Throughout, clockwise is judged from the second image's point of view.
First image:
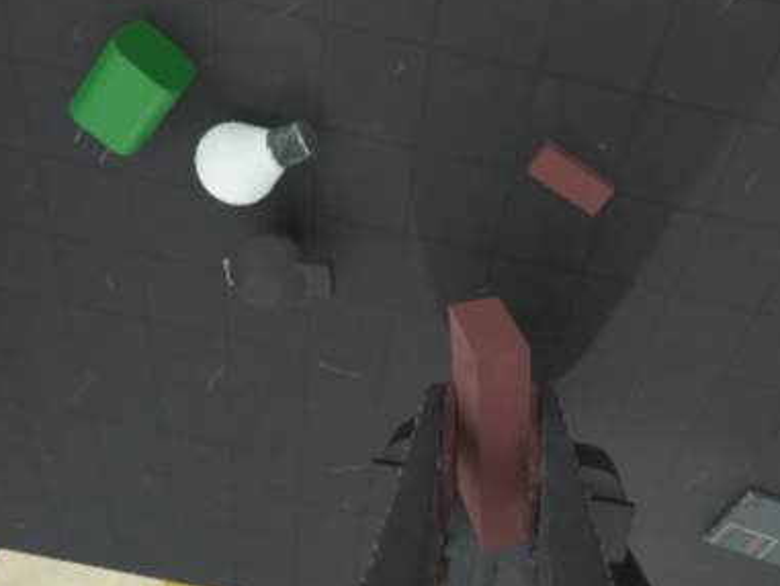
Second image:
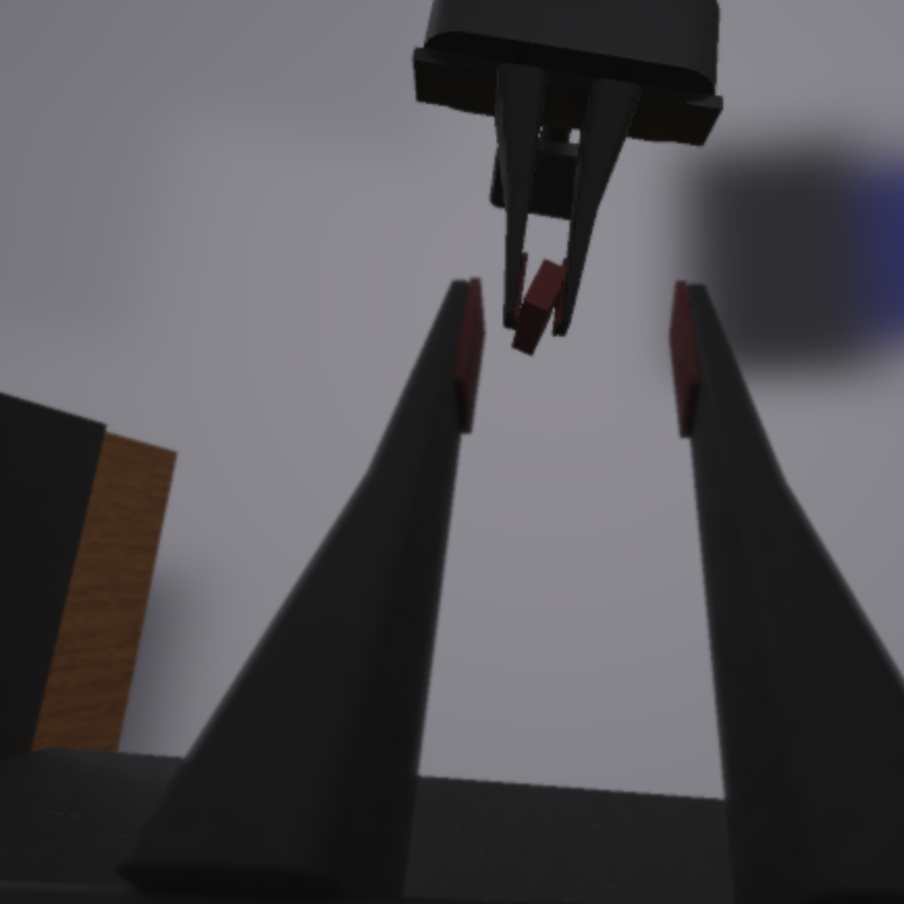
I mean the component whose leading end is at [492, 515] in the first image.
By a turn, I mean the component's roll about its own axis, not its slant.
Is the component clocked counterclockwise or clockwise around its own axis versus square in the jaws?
Clockwise

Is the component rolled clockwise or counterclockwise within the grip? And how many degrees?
17° clockwise

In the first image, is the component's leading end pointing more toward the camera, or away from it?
Away
